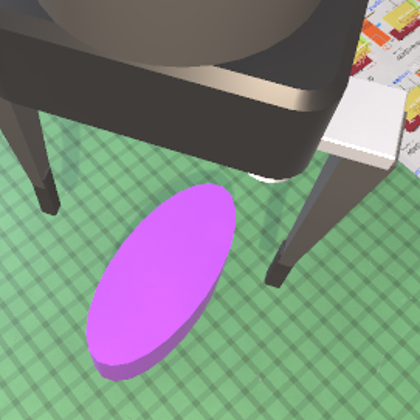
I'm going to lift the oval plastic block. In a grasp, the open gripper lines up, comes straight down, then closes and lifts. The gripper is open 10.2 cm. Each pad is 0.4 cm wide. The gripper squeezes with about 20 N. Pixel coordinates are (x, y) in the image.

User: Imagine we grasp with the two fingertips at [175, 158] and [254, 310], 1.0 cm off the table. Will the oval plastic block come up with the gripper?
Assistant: No
